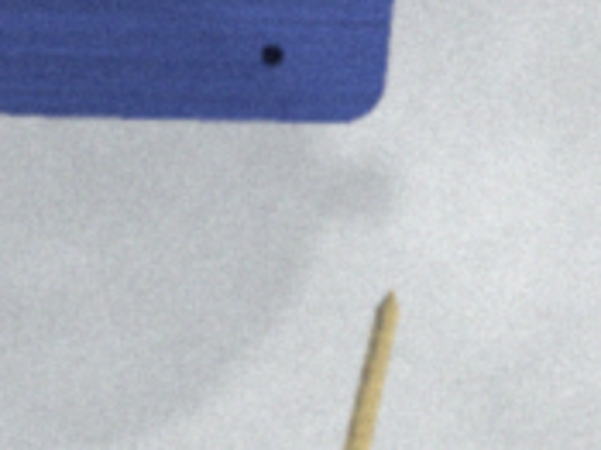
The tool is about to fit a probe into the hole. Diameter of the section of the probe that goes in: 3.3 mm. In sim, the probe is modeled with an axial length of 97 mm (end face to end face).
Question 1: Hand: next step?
Swing the probe's tail end 11 degrees right, pivoting on its tip. Move the probe 16.1 mm left and 5.9 mm toward the camera. Then guide it straight in.

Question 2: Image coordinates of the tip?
(392, 290)

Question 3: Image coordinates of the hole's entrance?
(271, 56)

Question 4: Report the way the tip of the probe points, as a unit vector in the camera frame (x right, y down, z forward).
[0.20, -0.73, 0.65]

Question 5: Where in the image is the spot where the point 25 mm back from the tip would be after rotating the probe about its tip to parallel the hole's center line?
(404, 414)

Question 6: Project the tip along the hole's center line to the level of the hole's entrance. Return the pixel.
(372, 83)

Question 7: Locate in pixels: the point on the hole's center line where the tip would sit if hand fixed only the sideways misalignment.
(271, 261)
